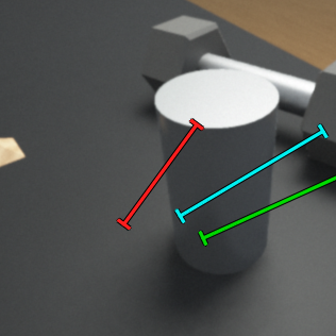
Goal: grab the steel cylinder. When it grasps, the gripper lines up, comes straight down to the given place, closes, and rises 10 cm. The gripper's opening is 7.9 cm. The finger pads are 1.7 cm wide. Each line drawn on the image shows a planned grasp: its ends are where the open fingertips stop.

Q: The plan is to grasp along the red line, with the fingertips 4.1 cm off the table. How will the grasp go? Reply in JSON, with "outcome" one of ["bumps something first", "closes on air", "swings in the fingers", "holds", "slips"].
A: {"outcome": "slips"}
